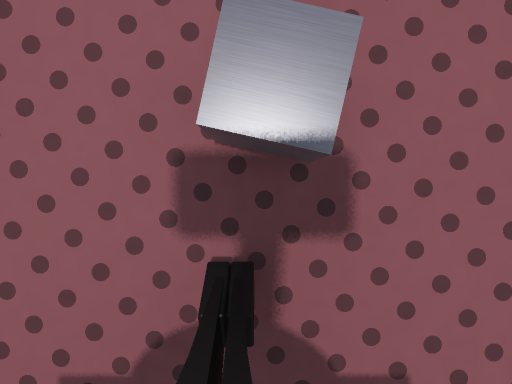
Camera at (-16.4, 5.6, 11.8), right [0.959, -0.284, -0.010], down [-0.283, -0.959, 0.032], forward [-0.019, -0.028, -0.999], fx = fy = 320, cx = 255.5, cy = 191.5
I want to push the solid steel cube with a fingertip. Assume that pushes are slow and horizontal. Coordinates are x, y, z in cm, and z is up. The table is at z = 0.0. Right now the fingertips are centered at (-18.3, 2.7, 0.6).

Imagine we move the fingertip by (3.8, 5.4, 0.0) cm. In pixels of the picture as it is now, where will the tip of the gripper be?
(291, 100)

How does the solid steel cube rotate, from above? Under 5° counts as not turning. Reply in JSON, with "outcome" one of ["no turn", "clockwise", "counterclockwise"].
{"outcome": "counterclockwise"}

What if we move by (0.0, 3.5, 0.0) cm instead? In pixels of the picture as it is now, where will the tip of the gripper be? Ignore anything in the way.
(203, 182)

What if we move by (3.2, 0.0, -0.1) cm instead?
(317, 250)
